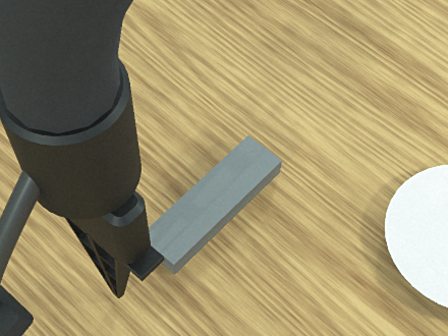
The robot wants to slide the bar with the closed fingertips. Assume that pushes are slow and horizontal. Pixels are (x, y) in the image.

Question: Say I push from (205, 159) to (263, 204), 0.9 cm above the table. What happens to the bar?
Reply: It slides, and turns clockwise by about 45° (seen from above).
